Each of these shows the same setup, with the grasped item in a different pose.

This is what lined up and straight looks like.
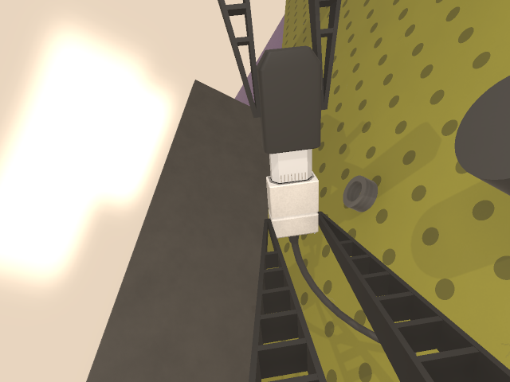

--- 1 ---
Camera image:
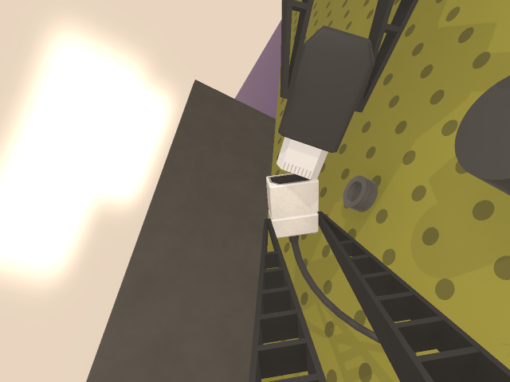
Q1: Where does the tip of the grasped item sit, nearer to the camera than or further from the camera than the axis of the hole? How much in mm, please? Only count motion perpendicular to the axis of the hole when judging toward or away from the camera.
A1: 8.2 mm nearer

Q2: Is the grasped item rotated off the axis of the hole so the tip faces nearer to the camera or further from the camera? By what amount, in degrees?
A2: 5.9° further

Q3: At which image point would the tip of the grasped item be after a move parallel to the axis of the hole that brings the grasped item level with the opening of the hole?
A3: (297, 186)

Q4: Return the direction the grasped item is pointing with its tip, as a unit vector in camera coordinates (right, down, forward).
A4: [-0.22, 0.78, 0.58]

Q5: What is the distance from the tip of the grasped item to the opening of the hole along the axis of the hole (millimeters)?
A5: 7.9

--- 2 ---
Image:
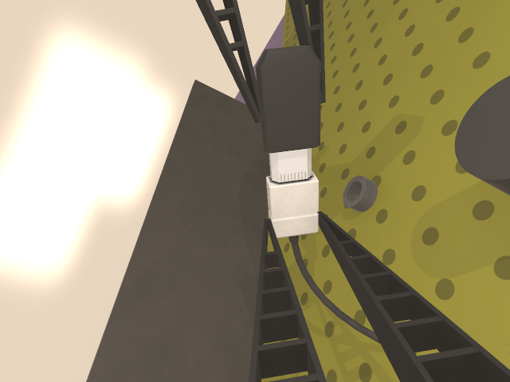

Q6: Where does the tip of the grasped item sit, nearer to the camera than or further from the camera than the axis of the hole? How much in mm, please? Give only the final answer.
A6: 0.0 mm

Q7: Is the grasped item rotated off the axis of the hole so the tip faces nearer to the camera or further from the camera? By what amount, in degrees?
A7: 0.8° nearer

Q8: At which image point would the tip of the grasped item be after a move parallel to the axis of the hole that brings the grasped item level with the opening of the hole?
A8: (291, 178)

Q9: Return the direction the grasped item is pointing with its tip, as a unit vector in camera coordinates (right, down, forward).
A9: [0.09, 0.88, 0.47]

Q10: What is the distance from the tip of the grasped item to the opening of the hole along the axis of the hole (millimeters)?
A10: 0.4

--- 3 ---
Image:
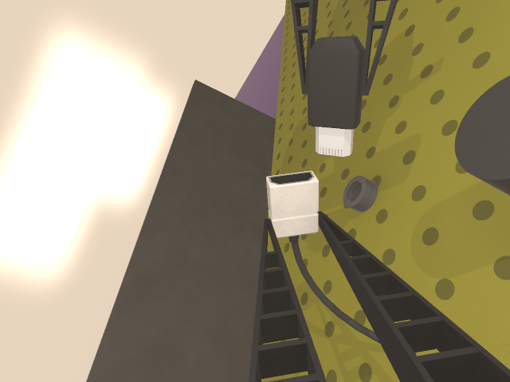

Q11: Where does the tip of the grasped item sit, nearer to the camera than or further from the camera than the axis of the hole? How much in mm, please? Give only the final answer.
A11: 28.8 mm further

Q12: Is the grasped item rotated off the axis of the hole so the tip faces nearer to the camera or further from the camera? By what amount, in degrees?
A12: 0.0°

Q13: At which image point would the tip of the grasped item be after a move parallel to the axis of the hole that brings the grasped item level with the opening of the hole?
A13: (332, 153)

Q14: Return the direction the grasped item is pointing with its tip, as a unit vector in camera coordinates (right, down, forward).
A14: [0.08, 0.87, 0.48]

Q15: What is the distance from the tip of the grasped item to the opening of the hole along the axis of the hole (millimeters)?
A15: 0.1

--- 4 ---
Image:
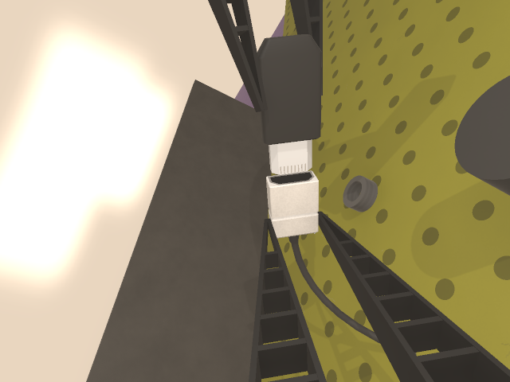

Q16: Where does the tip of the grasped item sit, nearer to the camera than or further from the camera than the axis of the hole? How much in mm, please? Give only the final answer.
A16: 0.1 mm nearer

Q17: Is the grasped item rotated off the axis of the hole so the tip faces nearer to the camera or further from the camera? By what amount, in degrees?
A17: 0.0°

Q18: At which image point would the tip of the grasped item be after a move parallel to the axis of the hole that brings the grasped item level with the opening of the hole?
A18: (291, 178)

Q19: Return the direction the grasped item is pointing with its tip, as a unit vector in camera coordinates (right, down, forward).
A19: [0.08, 0.87, 0.48]

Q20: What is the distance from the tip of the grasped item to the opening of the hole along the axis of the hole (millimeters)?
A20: 4.4

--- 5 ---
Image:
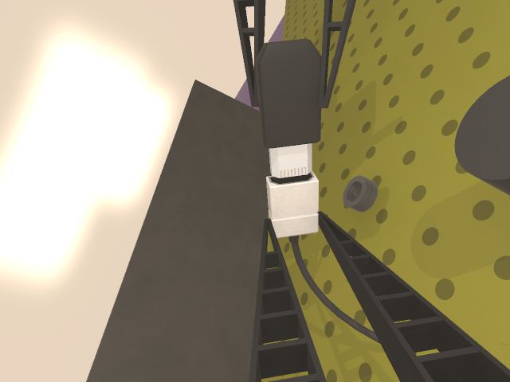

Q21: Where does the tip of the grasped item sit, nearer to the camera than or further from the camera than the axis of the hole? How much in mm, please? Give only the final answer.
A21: 0.2 mm nearer

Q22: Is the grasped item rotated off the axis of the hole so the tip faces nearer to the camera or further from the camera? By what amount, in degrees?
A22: 0.0°

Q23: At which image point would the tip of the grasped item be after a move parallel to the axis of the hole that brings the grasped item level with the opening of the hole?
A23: (291, 178)

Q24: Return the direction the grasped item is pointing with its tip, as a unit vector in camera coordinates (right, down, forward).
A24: [0.09, 0.87, 0.48]

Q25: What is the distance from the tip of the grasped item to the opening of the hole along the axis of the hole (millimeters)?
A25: 2.7

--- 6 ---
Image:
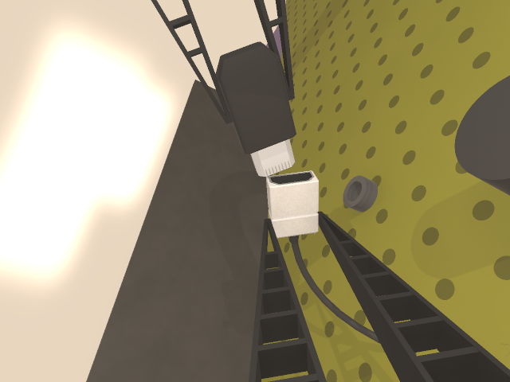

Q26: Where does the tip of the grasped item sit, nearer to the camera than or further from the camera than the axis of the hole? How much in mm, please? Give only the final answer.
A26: 5.5 mm further

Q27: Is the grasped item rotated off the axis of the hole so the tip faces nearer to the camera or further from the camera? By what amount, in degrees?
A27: 8.7° further

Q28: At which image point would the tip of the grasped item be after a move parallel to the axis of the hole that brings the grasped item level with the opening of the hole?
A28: (276, 173)

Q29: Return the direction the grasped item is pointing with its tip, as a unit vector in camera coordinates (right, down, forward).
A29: [0.28, 0.76, 0.58]

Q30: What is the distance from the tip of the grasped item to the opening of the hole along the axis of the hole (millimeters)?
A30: 2.9
